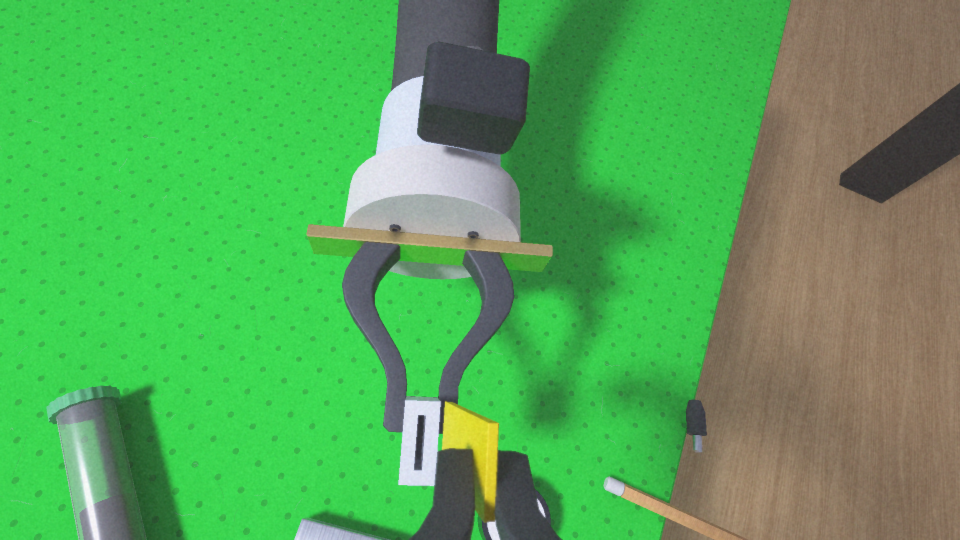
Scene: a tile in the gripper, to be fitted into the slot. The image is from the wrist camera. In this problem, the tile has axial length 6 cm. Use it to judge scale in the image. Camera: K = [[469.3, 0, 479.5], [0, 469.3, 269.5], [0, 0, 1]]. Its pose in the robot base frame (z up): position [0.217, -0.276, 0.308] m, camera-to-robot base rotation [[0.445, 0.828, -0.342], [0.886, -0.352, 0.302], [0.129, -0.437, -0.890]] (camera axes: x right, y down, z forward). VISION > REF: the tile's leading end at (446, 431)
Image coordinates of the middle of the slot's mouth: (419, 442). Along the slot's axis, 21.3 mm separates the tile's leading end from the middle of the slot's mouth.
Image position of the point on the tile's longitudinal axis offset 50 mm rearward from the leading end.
(480, 461)
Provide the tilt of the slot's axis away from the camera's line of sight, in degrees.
8 degrees
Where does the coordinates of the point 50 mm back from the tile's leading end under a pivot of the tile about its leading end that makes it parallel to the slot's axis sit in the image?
(461, 462)
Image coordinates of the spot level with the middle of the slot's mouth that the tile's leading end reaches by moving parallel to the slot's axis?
(442, 423)
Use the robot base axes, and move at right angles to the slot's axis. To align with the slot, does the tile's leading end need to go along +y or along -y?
-y
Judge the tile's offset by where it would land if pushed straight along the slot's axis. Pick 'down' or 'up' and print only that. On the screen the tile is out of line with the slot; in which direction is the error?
up
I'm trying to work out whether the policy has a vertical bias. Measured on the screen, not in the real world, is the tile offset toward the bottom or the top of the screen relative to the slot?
Top
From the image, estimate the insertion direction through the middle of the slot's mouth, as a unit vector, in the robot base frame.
[-0.23, 0.10, -0.97]
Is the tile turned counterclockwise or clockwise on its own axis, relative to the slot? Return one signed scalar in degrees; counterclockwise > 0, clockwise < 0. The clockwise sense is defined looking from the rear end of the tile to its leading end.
0
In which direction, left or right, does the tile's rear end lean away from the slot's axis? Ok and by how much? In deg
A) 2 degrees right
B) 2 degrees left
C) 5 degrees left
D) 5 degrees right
D
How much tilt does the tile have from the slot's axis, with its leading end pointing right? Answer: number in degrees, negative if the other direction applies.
-5
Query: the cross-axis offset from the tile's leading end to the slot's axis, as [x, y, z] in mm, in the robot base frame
[2.3, -9.8, -1.6]
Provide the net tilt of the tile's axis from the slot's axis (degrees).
5 degrees
